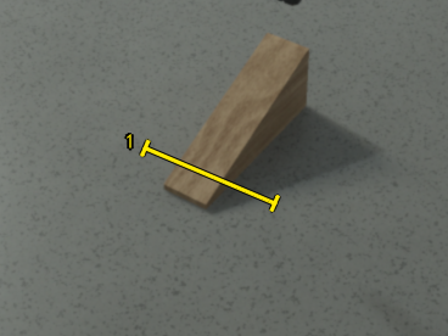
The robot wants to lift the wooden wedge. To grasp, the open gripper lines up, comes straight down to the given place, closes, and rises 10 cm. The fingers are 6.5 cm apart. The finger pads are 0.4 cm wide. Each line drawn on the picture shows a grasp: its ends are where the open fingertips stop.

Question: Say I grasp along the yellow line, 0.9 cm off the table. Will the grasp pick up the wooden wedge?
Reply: No
